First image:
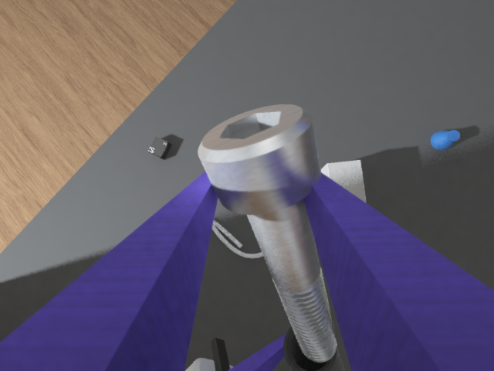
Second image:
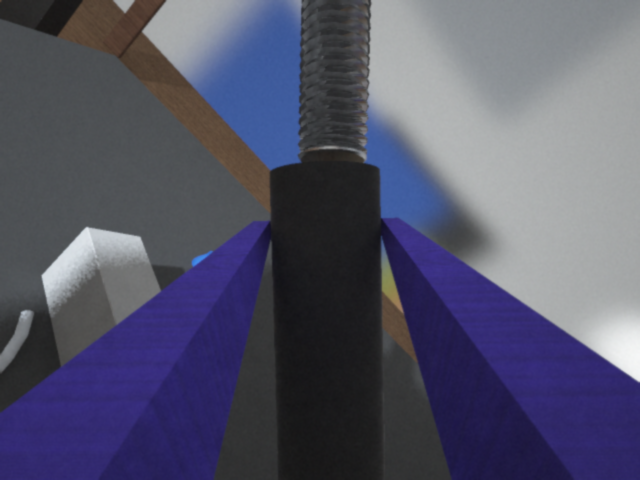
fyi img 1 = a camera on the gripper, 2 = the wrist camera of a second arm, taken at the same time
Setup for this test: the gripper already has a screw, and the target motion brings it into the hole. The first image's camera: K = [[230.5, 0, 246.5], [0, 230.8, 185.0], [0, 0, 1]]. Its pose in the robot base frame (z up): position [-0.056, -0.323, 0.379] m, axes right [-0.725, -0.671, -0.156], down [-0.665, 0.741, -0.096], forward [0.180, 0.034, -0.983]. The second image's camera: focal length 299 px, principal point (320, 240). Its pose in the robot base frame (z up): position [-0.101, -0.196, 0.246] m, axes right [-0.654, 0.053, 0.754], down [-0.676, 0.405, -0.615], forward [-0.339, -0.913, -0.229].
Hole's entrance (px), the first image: (308, 346)
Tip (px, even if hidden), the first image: (317, 341)
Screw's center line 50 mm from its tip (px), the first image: (301, 288)
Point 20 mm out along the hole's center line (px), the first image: (300, 327)
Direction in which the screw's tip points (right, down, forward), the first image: [0.30, 0.80, 0.52]
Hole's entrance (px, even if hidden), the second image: (324, 173)
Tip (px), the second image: (332, 161)
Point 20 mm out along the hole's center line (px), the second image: (322, 97)
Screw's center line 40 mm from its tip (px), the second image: (335, 20)
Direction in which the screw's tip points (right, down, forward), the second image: [-0.02, 1.00, -0.01]
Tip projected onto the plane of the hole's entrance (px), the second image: (332, 176)
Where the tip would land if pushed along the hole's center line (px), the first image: (319, 345)

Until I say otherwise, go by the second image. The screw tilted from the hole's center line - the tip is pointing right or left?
Left

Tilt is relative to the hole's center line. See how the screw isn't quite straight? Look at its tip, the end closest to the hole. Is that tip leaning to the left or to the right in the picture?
Left

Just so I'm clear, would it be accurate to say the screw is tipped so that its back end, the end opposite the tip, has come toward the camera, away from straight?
No

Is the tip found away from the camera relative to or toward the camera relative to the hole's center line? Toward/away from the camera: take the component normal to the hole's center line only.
Away

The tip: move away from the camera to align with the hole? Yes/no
No

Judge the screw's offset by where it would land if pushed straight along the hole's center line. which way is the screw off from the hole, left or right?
right

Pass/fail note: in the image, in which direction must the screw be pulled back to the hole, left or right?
Left

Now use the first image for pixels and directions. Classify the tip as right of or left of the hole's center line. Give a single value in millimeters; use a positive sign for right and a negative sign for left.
5

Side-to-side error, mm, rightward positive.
5 mm
